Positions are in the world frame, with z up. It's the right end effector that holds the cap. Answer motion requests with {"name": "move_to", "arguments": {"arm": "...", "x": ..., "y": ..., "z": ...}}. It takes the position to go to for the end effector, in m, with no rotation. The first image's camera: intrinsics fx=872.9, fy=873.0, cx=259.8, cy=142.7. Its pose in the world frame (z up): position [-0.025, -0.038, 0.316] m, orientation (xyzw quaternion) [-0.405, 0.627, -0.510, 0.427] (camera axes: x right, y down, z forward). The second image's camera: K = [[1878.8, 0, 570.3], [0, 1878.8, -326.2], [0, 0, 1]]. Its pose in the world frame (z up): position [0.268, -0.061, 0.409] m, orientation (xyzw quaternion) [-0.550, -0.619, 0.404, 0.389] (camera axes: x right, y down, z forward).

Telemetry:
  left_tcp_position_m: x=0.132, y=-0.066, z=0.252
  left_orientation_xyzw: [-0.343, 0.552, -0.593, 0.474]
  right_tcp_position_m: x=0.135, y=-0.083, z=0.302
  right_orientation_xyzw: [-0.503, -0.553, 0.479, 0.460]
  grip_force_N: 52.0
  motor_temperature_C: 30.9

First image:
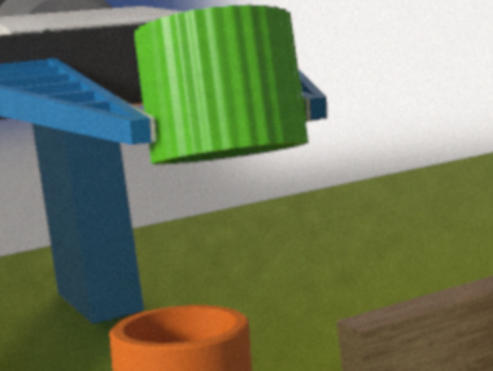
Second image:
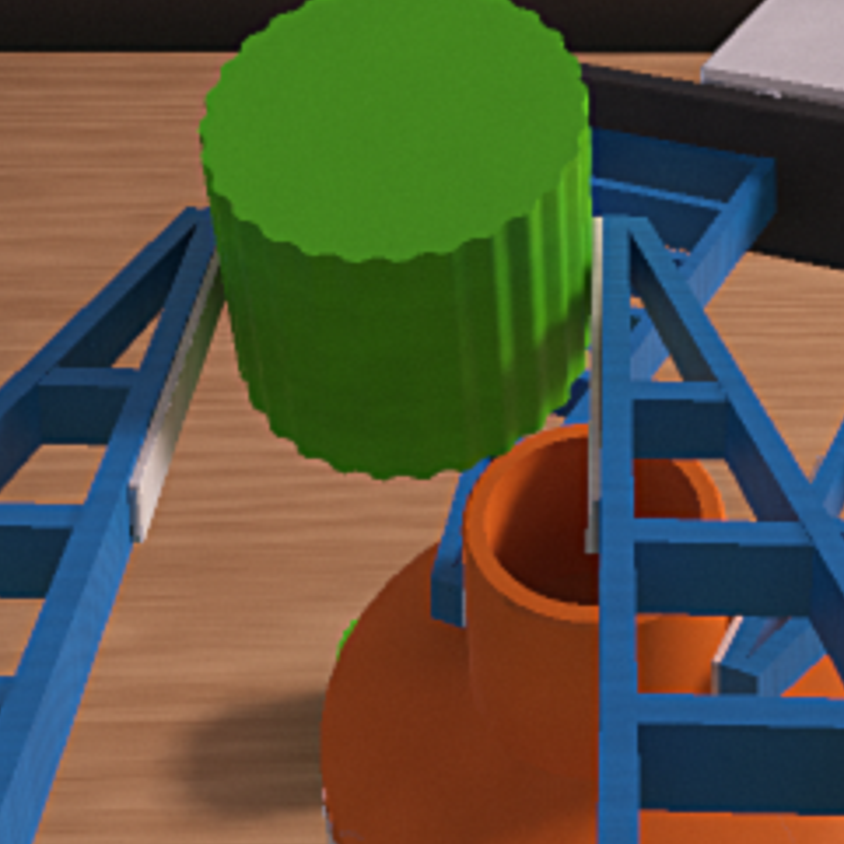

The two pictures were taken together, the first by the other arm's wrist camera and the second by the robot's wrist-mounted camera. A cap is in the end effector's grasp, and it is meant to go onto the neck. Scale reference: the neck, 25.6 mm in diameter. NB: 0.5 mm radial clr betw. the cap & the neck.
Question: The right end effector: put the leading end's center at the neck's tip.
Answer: {"name": "move_to", "arguments": {"arm": "right", "x": 0.127, "y": -0.067, "z": 0.273}}

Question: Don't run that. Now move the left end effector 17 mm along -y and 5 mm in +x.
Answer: {"name": "move_to", "arguments": {"arm": "left", "x": 0.137, "y": -0.083, "z": 0.252}}
